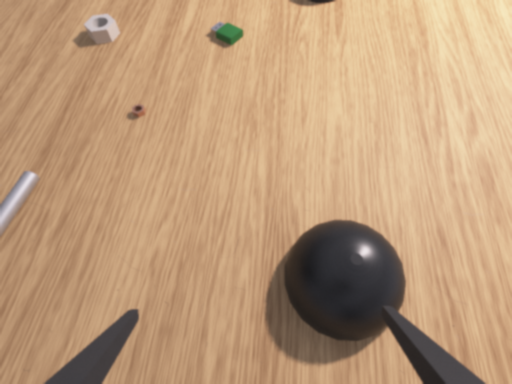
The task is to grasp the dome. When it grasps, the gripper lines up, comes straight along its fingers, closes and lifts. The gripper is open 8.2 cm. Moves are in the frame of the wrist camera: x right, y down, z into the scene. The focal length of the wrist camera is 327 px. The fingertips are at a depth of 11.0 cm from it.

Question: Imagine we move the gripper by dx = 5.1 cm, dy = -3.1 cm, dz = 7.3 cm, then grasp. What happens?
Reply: The fingers miss it, and close on air.
